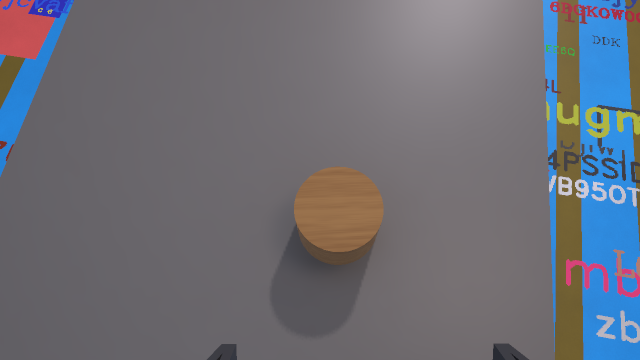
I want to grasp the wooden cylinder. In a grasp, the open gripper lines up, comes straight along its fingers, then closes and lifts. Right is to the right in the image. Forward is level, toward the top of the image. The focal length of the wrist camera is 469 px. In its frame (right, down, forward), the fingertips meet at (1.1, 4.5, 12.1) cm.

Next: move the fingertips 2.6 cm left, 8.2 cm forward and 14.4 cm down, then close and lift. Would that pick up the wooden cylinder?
No
